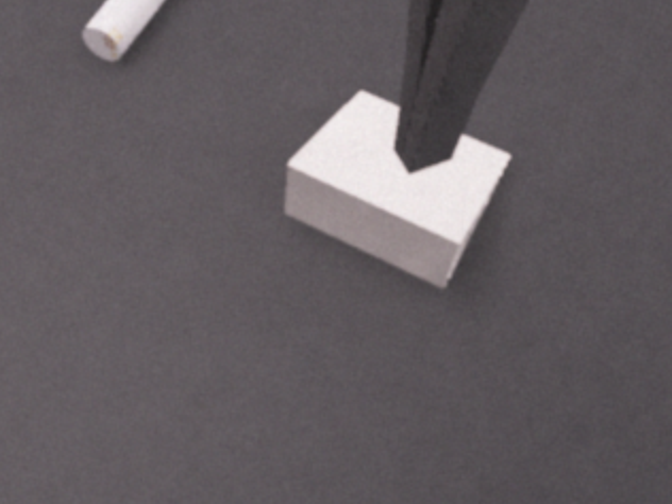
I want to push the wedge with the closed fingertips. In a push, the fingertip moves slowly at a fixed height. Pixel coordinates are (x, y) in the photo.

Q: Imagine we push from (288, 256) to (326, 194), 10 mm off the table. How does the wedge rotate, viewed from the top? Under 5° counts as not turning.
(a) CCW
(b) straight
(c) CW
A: c
